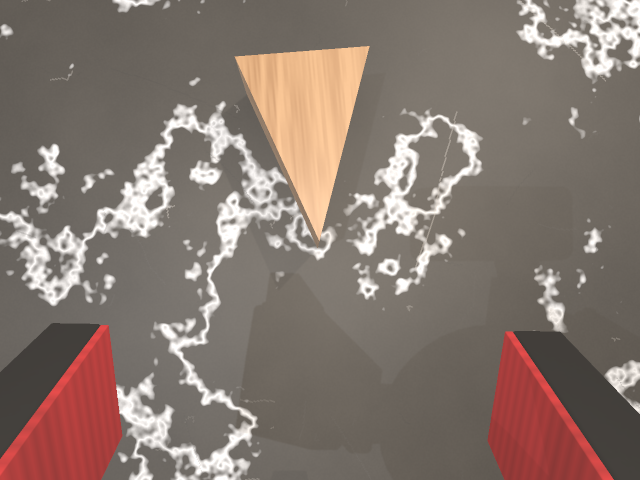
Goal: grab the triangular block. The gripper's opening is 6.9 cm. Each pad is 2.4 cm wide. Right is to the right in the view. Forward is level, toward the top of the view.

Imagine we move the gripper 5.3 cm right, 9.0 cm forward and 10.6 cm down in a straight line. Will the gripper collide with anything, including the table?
Yes
